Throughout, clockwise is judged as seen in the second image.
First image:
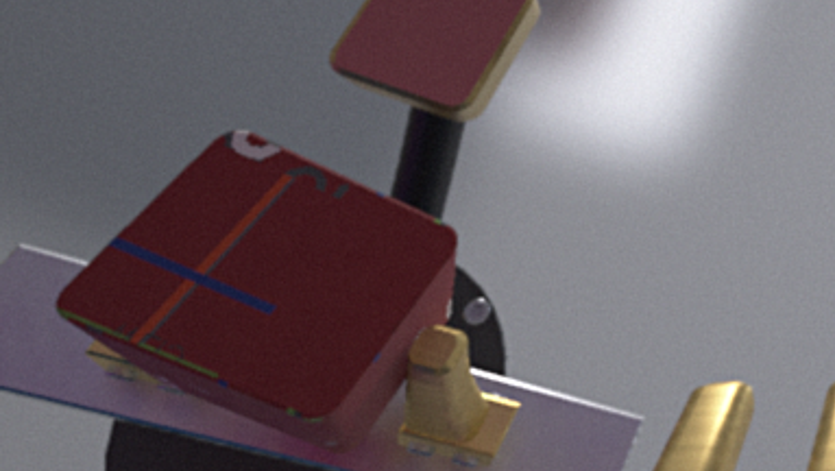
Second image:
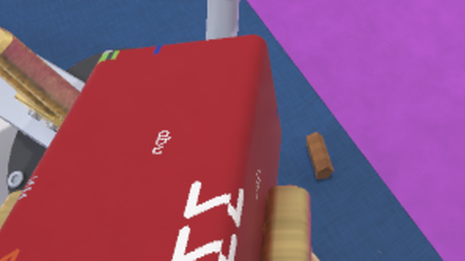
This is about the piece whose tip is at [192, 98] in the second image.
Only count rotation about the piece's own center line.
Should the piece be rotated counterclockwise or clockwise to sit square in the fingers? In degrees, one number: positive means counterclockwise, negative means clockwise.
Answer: -7
